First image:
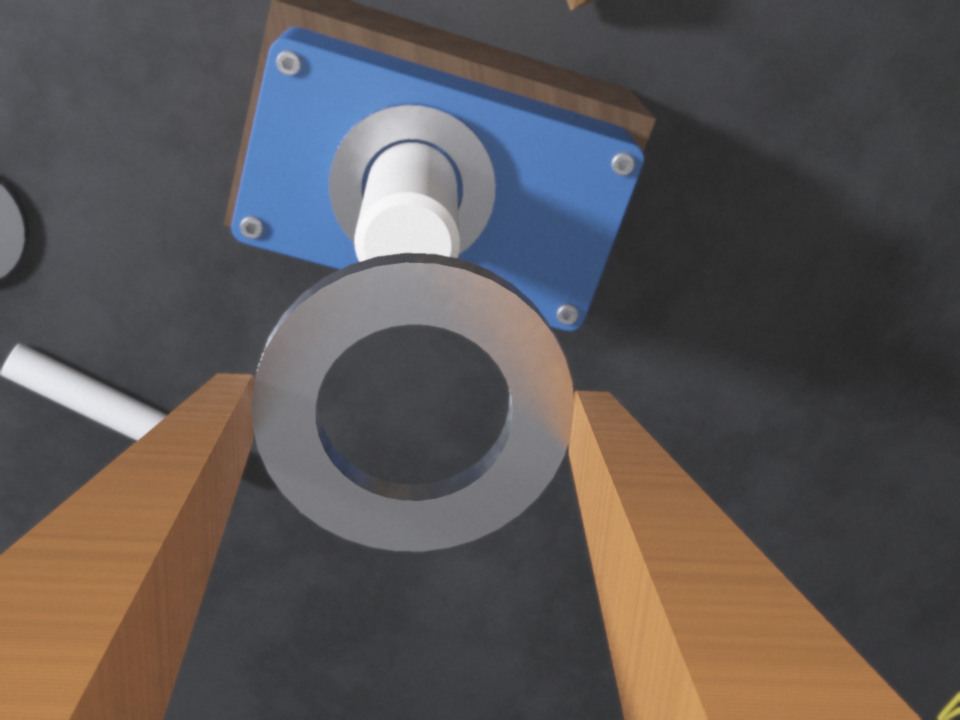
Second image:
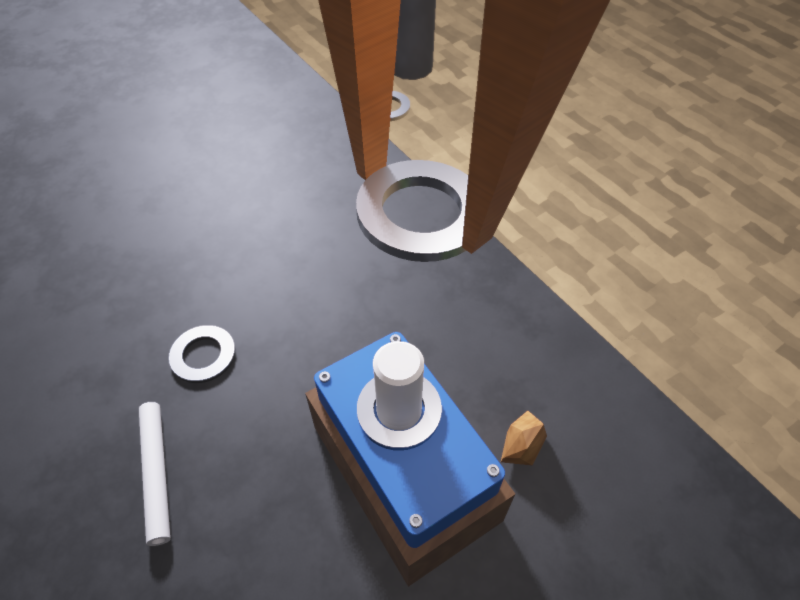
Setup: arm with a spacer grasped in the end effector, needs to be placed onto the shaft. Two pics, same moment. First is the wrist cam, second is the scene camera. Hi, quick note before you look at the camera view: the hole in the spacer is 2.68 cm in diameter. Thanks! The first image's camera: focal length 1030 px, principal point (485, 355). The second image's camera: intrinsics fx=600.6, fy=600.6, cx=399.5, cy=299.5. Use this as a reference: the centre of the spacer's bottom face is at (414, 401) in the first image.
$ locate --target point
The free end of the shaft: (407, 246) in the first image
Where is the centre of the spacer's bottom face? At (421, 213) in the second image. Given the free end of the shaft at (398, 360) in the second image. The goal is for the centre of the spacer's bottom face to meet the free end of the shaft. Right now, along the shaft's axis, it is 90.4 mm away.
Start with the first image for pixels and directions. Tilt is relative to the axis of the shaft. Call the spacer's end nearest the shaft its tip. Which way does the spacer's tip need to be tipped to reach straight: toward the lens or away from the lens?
Toward the lens, by 2°.
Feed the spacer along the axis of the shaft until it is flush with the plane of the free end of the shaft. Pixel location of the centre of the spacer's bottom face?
(423, 211)
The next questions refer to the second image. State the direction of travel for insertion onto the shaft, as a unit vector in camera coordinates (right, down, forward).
[0.00, 0.60, 0.80]
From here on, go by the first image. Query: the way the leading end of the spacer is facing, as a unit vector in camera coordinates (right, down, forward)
[-0.07, -0.40, 0.92]
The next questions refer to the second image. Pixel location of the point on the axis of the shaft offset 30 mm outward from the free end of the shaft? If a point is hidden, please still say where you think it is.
(398, 323)
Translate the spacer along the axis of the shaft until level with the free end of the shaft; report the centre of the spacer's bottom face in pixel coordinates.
(416, 354)
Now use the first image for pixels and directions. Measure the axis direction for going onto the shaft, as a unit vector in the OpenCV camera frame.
[-0.04, -0.42, 0.91]
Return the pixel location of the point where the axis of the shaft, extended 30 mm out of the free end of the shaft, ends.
(402, 296)
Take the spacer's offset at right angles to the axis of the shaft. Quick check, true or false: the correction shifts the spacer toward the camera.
False
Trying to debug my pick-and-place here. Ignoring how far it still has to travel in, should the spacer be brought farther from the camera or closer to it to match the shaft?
Farther
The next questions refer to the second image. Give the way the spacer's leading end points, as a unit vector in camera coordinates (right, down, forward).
[-0.04, 0.60, 0.80]
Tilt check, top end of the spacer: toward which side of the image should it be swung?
Left
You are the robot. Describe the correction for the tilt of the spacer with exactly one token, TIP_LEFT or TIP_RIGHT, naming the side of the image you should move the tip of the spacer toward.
TIP_RIGHT
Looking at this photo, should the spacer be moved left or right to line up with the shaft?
It should be moved left.
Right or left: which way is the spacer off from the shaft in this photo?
It's off to the right.
